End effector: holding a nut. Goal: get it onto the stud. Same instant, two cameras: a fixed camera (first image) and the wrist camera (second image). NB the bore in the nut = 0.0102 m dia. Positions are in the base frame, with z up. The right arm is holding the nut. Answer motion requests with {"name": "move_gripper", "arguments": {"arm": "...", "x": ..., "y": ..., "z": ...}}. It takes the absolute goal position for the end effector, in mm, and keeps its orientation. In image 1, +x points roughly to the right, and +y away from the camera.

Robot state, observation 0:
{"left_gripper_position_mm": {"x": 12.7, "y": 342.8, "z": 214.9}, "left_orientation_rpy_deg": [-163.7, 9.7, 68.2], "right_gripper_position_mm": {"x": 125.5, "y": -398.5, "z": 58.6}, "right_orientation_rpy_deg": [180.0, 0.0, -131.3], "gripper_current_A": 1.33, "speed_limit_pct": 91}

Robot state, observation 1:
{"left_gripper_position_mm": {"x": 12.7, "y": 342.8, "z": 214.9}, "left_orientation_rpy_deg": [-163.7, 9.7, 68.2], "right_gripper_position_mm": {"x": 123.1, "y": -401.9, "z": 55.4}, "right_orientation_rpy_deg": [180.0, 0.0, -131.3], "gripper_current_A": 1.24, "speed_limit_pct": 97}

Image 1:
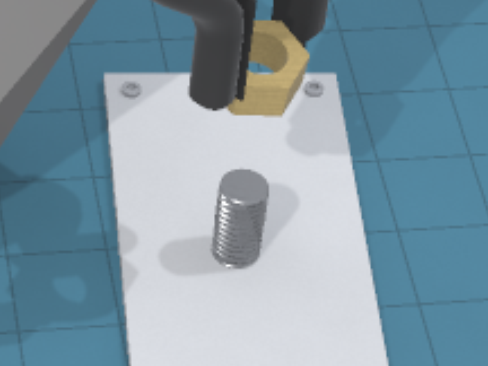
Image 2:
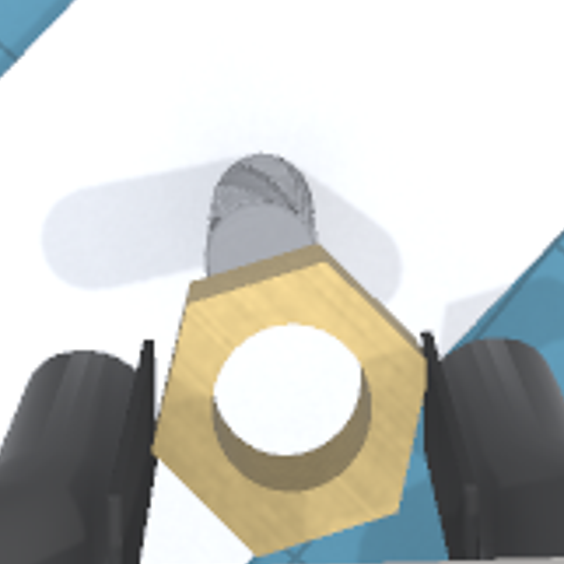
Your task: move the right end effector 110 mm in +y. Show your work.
Now at {"x": 123.1, "y": -401.9, "z": 55.4}
Move by {"x": 0.0, "y": 110.0, "z": 0.0}
x: 123.1 + 0.0 = 123.1
y: -401.9 + 110.0 = -291.9
z: 55.4 + 0.0 = 55.4
=> {"name": "move_gripper", "arguments": {"arm": "right", "x": 123.1, "y": -291.9, "z": 55.4}}
